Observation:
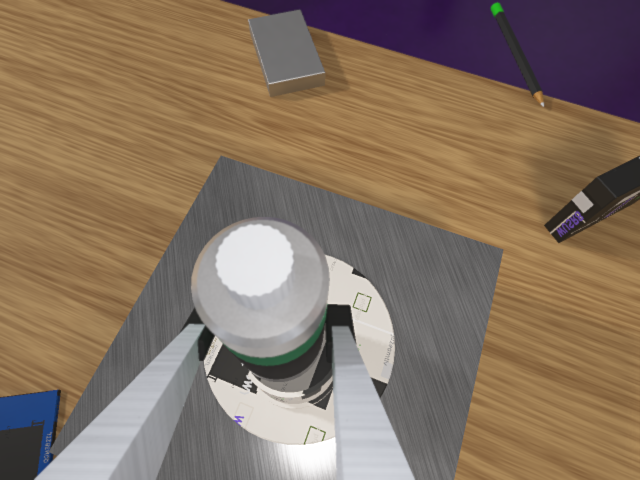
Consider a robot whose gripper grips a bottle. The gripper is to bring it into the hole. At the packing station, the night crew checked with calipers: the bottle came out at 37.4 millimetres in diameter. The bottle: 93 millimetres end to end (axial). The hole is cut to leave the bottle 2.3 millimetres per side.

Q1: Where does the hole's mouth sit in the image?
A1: (290,341)

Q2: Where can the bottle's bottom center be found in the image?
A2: (280,337)

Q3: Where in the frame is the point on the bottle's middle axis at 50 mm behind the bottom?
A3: (270,306)

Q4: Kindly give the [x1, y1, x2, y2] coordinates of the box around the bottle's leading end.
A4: [241, 300, 318, 377]

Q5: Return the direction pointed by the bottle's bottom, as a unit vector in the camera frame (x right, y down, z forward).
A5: [-0.01, 0.42, 0.91]

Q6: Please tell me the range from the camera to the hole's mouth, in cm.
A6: 19.5 cm

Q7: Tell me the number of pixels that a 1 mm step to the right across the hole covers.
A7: 2.3

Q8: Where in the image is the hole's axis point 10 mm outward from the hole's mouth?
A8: (289,337)

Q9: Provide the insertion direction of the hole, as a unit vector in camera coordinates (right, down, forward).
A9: [-0.01, 0.42, 0.91]

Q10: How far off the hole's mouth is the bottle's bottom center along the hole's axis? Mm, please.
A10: Unclear from nearly end-on: probably 0 to 15 mm. A side view would help.

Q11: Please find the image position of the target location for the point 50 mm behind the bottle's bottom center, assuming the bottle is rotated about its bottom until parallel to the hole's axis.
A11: (269,306)

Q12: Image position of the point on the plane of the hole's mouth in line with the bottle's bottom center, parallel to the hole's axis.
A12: (280,338)

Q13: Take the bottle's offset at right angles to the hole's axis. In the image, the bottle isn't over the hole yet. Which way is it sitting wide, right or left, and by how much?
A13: Left, 5 mm

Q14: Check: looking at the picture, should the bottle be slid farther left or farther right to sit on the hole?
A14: Farther right

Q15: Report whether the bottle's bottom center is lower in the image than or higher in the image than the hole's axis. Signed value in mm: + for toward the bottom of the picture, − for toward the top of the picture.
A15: -1
